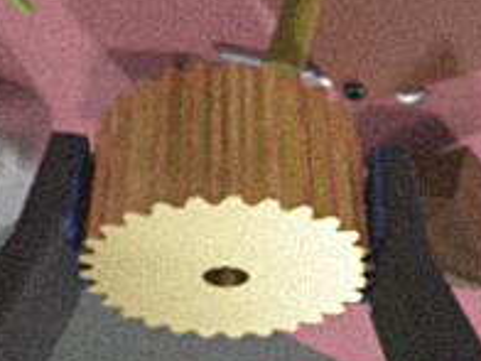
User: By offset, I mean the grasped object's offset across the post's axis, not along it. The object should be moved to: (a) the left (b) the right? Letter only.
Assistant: b
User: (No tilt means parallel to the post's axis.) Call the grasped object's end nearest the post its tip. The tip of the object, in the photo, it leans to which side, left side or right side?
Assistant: left
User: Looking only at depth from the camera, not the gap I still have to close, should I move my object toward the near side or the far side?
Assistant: Toward the near side.
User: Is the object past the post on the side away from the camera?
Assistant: Yes
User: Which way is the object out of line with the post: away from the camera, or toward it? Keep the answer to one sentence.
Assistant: It is out of line away from the camera.
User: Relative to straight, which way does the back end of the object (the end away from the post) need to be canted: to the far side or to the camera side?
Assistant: Far side
